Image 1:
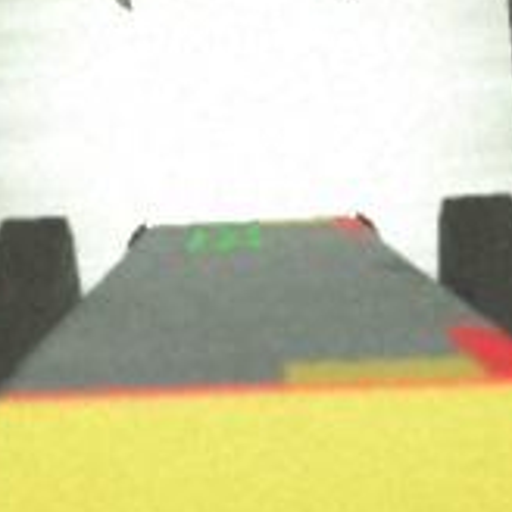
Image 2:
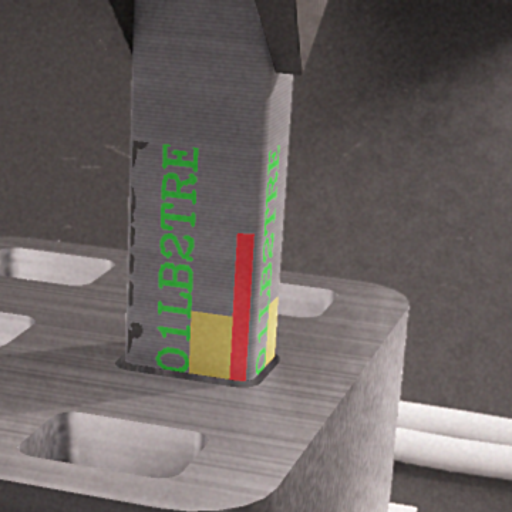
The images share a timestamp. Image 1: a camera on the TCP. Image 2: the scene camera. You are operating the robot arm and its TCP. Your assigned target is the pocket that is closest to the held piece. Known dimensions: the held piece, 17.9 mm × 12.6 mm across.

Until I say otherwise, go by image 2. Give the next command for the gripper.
It's lined up and straight, so guide it straight in.
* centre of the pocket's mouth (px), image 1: (256, 307)
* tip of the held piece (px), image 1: (256, 299)
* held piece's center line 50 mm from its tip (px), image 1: (266, 413)
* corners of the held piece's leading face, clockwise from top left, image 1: (137, 224), (365, 213), (378, 377), (147, 385)
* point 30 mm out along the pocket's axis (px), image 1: (260, 366)
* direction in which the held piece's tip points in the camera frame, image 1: [0.13, 0.10, 0.99]
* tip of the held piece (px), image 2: (200, 358)
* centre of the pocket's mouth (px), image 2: (198, 360)
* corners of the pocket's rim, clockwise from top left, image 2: (108, 367), (147, 333), (286, 354), (254, 390)
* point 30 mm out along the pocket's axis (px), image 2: (208, 135)
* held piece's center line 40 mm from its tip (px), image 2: (214, 51)
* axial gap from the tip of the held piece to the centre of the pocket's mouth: 0.2 mm
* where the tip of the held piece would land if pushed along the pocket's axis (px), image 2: (200, 359)
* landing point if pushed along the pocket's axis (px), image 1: (256, 299)
